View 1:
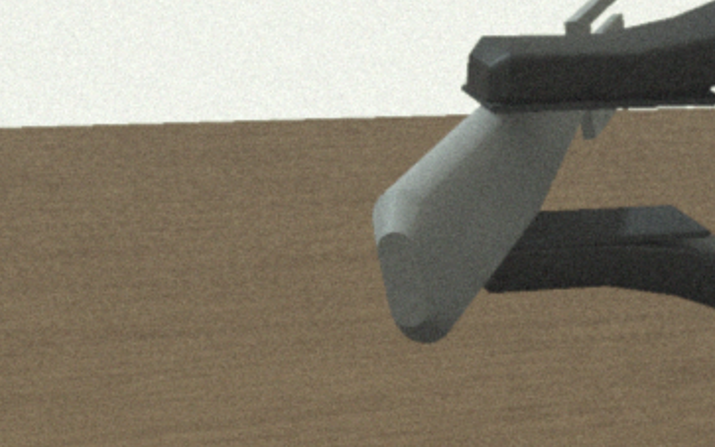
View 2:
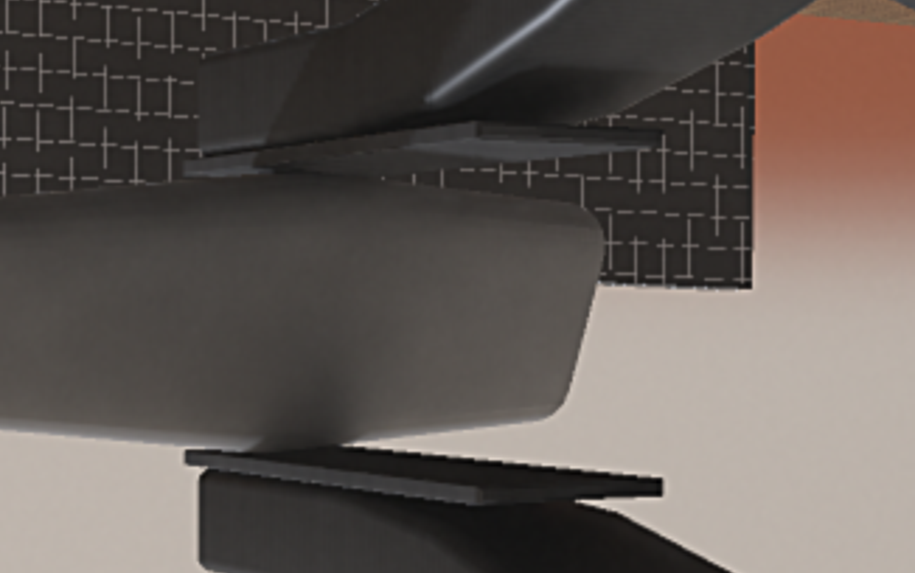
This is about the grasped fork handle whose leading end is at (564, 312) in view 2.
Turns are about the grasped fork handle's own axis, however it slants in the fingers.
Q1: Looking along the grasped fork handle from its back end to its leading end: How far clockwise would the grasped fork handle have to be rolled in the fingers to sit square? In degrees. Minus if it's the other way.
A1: -15.1

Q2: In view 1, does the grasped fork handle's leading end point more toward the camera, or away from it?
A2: toward

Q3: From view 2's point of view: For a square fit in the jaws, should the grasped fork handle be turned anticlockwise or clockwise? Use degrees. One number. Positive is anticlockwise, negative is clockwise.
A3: 15.1

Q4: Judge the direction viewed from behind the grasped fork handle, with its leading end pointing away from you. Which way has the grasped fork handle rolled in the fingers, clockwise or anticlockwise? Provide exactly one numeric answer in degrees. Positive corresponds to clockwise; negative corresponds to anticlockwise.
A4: 15.1

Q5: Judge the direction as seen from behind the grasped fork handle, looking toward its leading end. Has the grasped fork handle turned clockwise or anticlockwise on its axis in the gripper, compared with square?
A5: clockwise
